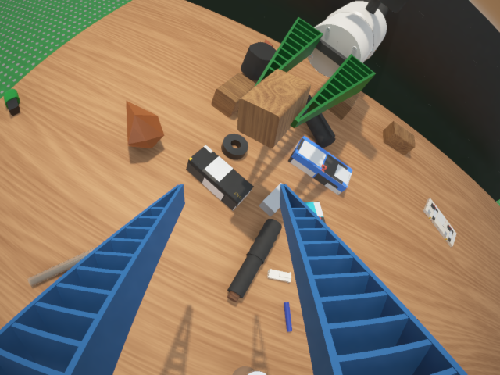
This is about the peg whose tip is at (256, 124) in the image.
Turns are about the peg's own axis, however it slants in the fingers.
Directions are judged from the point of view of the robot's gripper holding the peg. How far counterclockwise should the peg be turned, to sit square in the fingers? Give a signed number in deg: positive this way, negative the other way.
+15
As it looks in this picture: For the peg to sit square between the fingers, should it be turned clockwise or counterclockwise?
Clockwise
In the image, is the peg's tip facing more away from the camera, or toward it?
Toward
